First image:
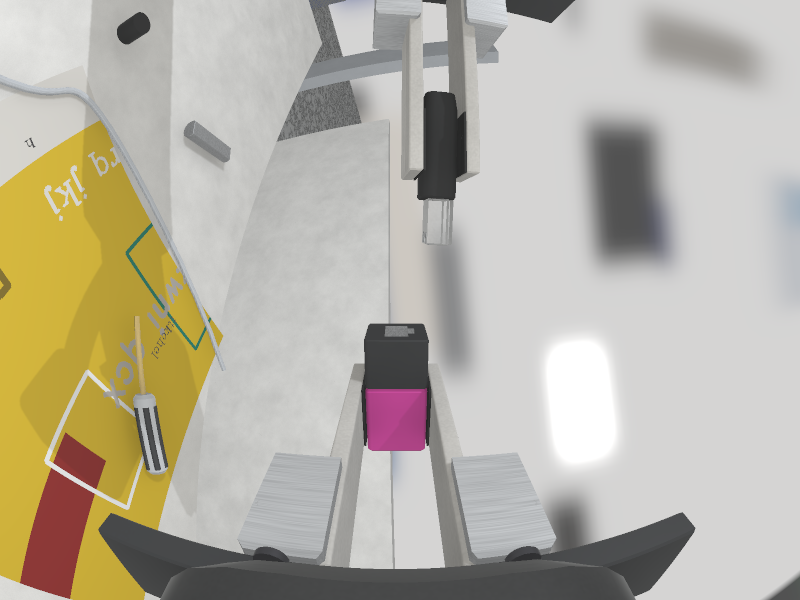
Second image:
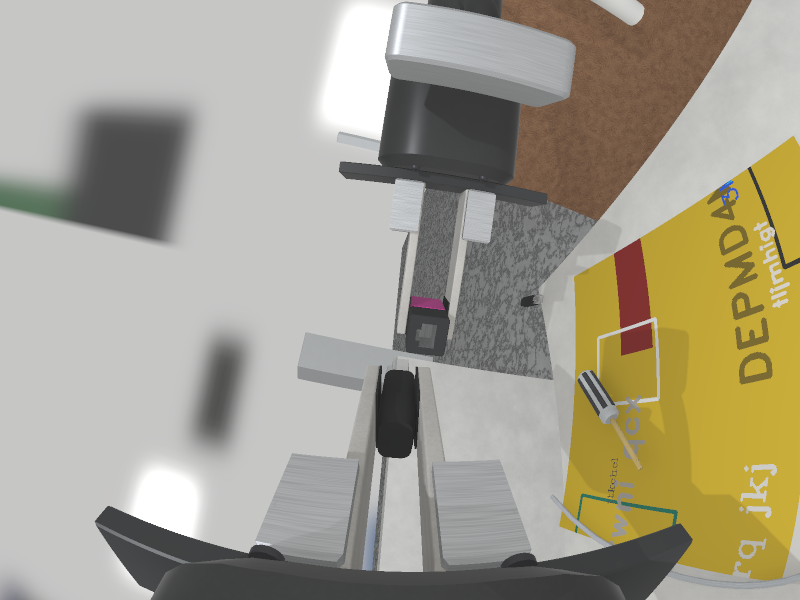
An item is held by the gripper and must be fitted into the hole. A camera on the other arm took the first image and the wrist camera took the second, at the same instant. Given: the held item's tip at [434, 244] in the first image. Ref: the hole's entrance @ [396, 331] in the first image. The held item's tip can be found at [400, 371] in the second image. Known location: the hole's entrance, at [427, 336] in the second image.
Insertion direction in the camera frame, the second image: [0.00, -0.23, 0.97]
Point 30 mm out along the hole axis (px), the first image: [396, 237]
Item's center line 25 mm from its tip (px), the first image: [436, 170]
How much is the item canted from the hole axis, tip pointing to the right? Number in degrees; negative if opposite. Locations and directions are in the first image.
-1
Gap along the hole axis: 28 mm
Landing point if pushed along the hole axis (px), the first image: [432, 325]
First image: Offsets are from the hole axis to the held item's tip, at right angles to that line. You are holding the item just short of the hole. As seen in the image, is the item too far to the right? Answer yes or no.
Yes
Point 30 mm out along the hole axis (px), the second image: [432, 360]
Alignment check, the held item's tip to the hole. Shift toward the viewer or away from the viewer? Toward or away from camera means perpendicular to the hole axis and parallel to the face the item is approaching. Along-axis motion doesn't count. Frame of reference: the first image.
Toward
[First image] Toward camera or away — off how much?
8 mm away from the camera.
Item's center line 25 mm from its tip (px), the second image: [398, 399]
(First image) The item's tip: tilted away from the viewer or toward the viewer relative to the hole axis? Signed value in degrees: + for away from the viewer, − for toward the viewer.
1
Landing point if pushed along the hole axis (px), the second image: [400, 347]
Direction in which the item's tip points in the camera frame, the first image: [-0.03, 0.98, 0.20]
